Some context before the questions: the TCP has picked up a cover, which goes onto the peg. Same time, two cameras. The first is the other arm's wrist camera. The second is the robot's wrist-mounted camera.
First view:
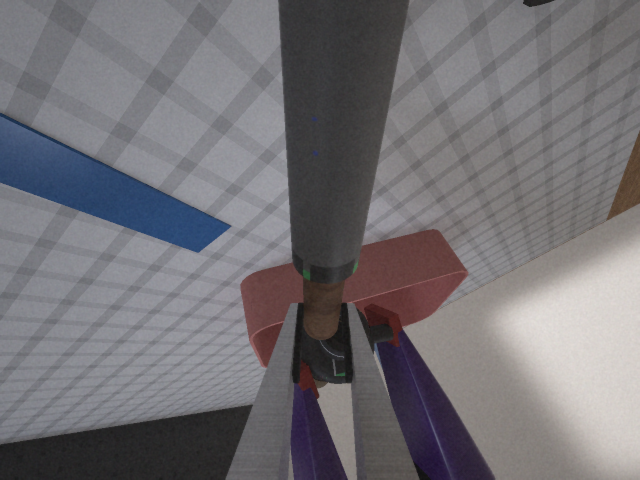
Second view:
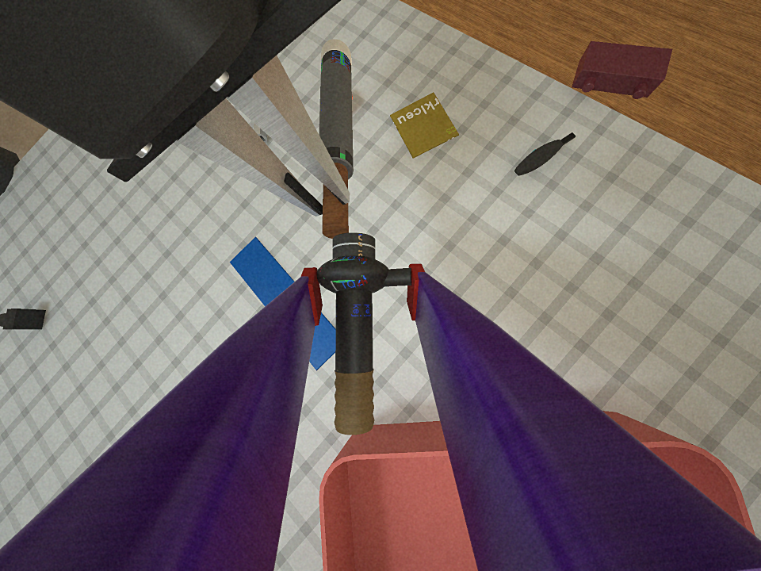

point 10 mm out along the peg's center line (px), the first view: (320, 336)
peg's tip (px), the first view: (320, 323)
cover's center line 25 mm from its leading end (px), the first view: (332, 347)
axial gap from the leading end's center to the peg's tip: 5.4 mm
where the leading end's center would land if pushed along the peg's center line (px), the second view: (353, 228)
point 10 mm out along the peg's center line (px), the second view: (335, 252)
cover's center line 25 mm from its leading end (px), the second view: (354, 296)
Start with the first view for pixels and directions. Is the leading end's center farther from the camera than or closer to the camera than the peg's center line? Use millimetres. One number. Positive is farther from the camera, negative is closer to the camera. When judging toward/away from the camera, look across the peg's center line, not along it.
+3.0
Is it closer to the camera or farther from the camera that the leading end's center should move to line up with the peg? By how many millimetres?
3.0 mm closer
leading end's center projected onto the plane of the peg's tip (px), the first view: (346, 319)
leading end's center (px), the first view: (344, 326)
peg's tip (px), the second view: (335, 232)
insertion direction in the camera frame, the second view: [-0.05, -0.95, 0.31]
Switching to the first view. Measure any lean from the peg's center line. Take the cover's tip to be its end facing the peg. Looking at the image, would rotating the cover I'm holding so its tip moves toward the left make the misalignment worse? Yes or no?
No
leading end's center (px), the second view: (354, 239)
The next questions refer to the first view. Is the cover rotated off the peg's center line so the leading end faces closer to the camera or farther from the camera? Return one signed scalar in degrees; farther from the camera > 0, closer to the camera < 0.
-7
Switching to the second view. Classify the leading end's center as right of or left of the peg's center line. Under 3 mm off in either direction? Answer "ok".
right
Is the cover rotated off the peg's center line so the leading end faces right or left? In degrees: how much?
1° right
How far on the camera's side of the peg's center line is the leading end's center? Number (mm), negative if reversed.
+3.8
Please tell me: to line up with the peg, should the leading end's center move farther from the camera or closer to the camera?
farther
